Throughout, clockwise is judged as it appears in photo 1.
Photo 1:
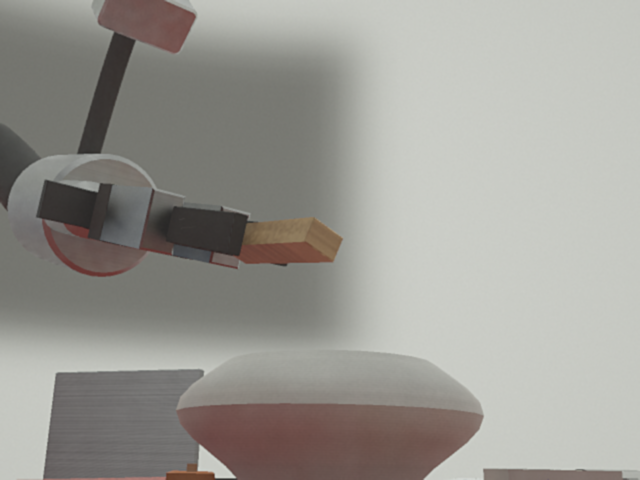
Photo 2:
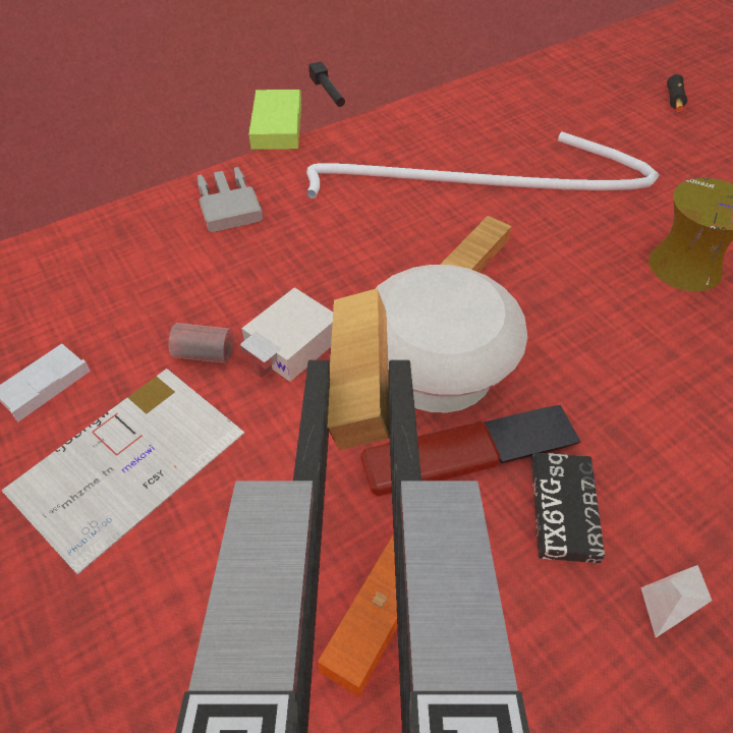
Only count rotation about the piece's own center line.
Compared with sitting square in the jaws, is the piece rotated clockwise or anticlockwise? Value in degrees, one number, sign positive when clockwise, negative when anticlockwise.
18
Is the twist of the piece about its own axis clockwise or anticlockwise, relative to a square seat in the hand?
Clockwise
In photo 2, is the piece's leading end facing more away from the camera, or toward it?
Away
